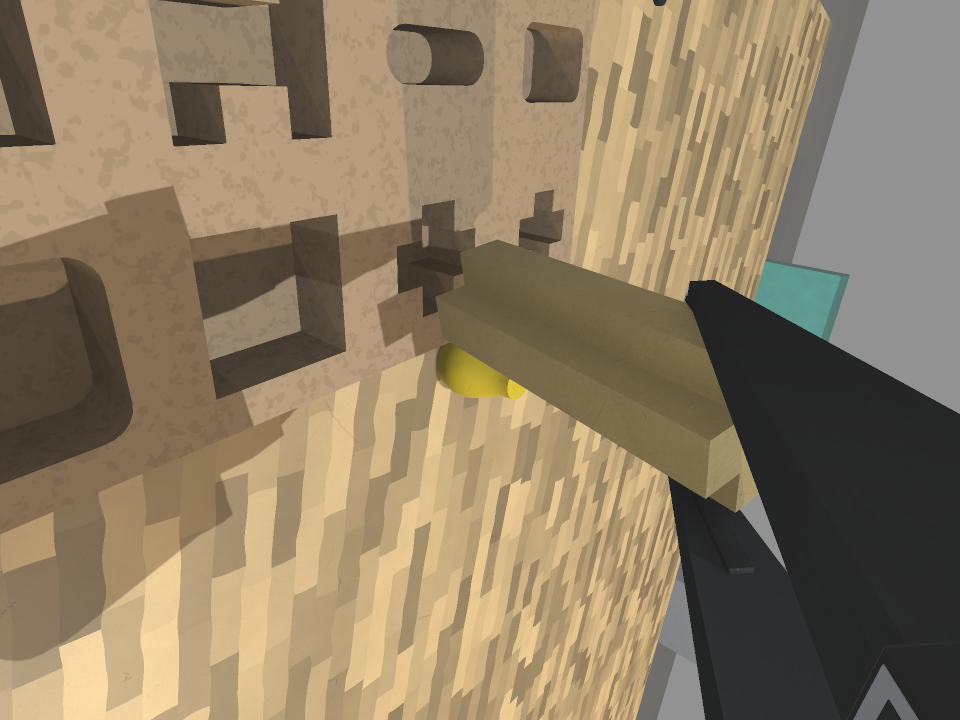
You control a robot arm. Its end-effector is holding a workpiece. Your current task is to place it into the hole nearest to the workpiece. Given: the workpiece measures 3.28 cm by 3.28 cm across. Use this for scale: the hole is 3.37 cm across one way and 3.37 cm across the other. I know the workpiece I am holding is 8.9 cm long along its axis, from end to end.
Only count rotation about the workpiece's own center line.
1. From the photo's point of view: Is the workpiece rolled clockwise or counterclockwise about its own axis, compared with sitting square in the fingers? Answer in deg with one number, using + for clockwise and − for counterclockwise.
-2

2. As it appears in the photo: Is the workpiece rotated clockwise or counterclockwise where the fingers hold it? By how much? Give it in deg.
counterclockwise, 2 degrees

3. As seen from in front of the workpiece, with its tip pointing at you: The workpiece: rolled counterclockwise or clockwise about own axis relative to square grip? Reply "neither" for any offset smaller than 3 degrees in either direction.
neither

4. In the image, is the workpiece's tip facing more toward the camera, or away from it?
away
